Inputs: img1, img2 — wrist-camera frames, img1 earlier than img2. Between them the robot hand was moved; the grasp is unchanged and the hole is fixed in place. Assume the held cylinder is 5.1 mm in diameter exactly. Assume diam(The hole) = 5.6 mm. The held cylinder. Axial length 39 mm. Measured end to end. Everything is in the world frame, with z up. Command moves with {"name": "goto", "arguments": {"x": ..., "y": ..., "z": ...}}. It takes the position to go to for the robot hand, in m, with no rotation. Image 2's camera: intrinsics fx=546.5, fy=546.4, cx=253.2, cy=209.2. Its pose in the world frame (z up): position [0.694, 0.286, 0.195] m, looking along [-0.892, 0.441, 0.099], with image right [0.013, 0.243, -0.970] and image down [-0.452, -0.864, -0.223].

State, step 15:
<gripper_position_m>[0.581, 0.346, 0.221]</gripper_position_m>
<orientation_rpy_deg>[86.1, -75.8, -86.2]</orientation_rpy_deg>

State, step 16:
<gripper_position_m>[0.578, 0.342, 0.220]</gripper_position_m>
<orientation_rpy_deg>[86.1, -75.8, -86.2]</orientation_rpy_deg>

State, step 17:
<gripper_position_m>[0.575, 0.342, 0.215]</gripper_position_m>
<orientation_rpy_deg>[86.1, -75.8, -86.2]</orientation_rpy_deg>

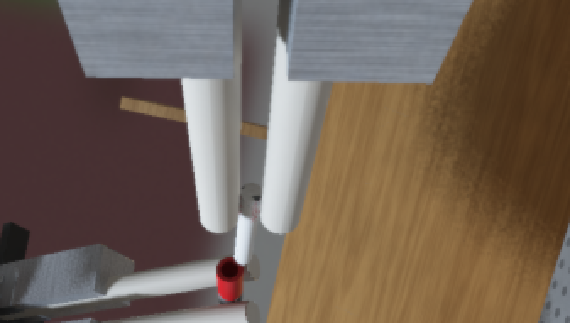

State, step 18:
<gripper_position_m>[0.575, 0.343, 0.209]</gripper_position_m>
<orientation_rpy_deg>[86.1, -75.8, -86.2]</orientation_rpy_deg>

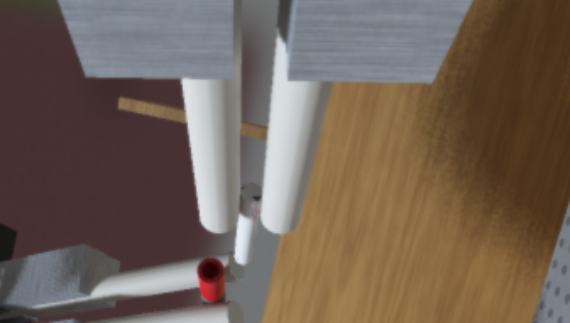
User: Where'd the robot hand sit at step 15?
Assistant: [0.581, 0.346, 0.221]
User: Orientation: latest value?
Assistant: [86.1, -75.8, -86.2]
